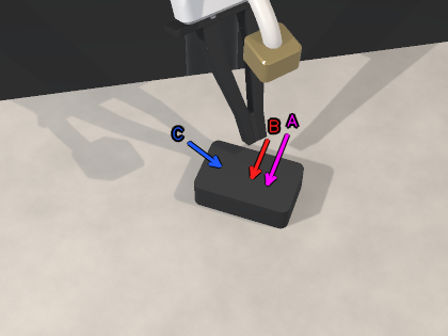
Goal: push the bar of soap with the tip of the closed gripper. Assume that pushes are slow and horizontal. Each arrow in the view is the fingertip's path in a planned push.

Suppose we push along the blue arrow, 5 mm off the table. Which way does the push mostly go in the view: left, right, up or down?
right

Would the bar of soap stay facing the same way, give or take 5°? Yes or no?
Yes
